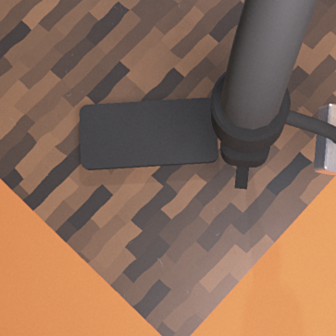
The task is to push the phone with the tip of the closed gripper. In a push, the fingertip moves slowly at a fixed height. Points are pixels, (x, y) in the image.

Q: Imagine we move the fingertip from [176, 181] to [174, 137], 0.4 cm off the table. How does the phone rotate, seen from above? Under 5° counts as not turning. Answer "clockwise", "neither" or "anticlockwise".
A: anticlockwise
